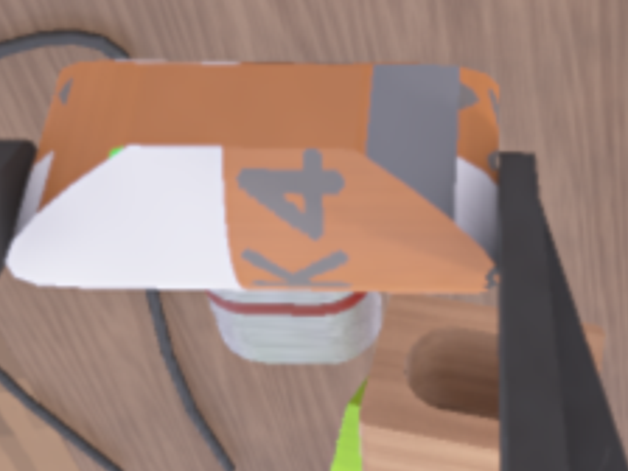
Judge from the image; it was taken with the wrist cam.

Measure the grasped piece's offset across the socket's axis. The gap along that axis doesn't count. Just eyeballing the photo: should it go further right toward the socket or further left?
It should go further right.
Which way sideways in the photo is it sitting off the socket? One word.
left
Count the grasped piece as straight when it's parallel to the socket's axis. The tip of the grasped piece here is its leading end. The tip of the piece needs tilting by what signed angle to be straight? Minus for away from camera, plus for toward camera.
+6°
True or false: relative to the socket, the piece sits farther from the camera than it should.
True
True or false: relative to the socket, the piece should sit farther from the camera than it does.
False
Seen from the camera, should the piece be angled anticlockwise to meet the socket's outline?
No
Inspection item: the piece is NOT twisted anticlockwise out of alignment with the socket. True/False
False
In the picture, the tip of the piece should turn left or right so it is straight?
left
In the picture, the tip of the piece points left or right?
right
